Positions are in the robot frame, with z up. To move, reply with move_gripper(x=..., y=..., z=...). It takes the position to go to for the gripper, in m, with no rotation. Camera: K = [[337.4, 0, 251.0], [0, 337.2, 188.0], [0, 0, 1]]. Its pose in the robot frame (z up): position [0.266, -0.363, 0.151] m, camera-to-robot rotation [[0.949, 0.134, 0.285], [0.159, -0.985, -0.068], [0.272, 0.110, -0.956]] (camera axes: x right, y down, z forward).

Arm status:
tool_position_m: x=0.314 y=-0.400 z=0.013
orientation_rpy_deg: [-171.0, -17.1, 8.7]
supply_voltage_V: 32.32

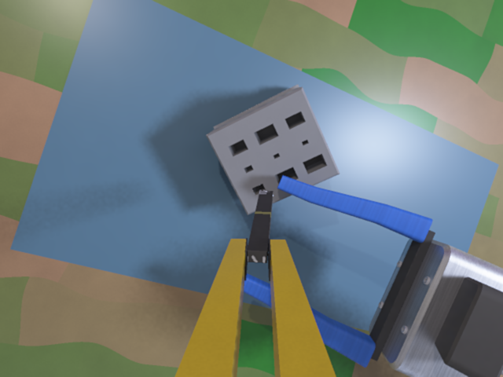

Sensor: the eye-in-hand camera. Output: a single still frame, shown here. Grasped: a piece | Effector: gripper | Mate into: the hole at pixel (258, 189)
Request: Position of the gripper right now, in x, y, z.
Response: x=0.314 y=-0.400 z=0.013
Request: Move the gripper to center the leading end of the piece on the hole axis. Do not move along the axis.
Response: move_gripper(x=0.310, y=-0.407, z=0.010)
